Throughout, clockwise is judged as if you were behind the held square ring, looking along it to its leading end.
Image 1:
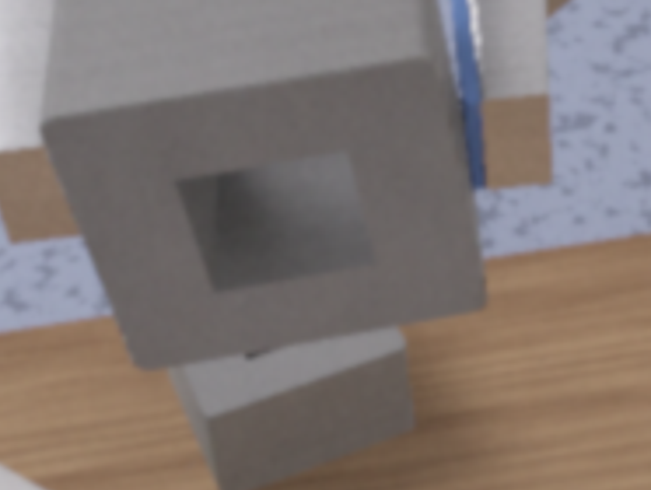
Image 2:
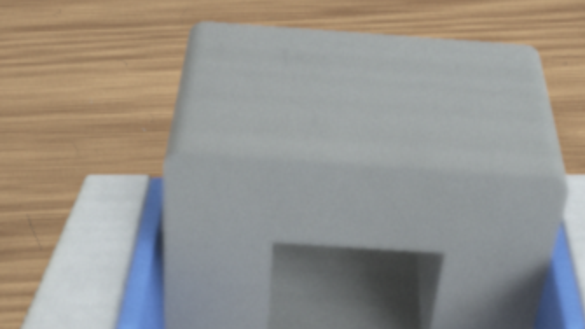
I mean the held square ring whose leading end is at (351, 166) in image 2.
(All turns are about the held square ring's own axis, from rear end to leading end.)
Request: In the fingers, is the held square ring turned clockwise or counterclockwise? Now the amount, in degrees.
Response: 5° clockwise
